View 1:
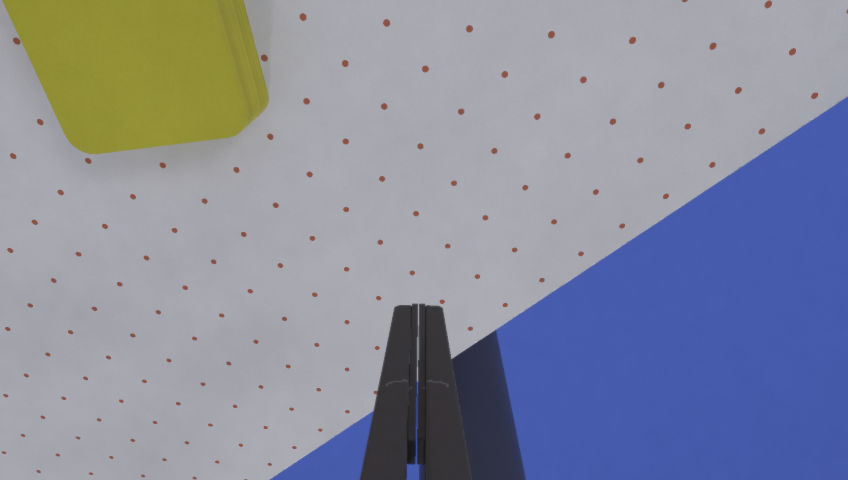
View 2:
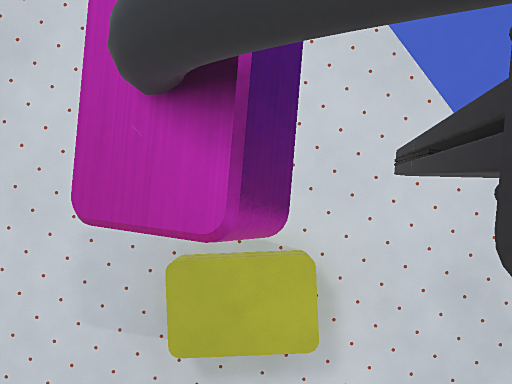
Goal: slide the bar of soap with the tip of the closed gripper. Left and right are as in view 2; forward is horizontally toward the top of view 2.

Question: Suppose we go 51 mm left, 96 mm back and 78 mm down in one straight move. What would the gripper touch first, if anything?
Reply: The bar of soap
